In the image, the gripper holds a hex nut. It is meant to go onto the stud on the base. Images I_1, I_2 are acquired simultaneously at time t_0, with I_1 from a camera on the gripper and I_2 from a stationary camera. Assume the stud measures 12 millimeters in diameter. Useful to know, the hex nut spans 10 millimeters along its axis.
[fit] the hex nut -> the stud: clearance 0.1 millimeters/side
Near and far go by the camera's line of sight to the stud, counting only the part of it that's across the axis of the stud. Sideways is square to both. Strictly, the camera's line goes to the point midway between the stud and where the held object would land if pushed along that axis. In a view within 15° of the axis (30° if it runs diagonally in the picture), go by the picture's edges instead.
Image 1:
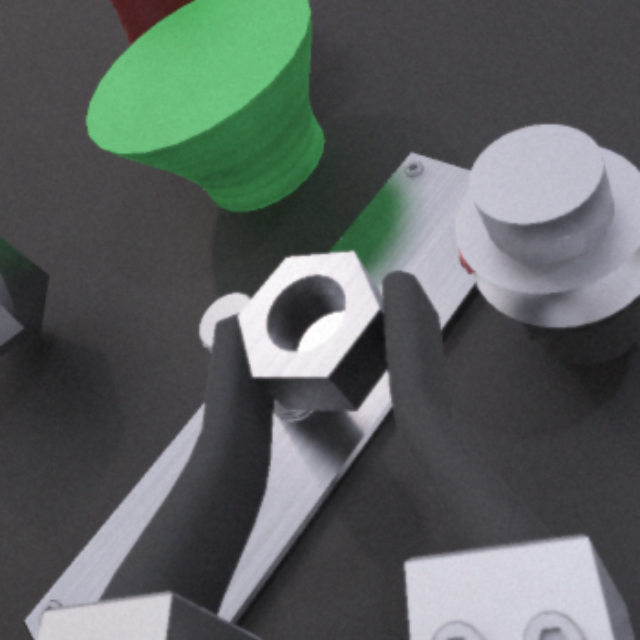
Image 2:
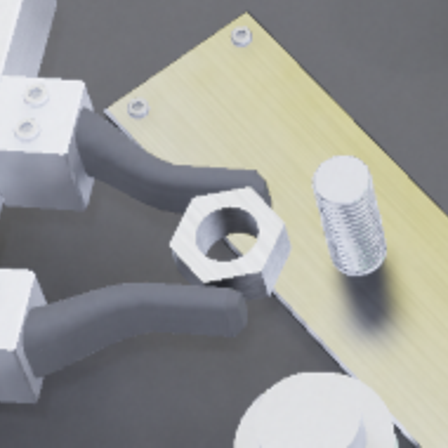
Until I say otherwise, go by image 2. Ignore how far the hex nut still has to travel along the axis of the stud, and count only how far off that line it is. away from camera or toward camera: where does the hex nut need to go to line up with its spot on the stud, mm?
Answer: away from camera, 15.9 mm
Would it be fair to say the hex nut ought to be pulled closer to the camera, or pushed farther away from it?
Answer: pushed
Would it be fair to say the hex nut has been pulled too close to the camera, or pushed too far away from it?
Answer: pulled
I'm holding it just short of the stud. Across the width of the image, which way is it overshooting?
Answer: To the left.
